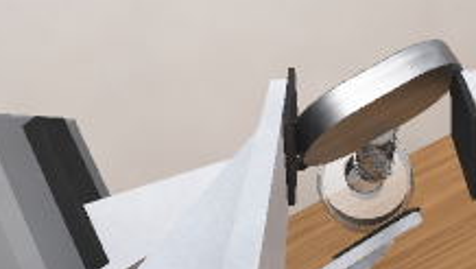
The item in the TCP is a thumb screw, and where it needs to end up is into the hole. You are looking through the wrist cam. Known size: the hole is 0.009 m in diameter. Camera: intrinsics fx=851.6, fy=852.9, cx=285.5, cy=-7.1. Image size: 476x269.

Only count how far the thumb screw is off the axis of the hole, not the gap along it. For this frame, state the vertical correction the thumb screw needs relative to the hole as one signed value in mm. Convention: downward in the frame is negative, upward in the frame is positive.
+3 mm
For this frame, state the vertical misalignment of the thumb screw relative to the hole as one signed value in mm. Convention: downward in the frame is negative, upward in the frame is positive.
-3 mm
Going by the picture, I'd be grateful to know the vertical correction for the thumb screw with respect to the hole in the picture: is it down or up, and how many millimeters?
Up, 3 mm
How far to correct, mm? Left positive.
2 mm
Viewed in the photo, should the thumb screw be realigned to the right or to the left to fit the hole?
Left
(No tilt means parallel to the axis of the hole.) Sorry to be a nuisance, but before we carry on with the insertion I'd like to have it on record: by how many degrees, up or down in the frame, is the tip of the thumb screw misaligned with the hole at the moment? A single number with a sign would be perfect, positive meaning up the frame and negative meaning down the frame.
-7°
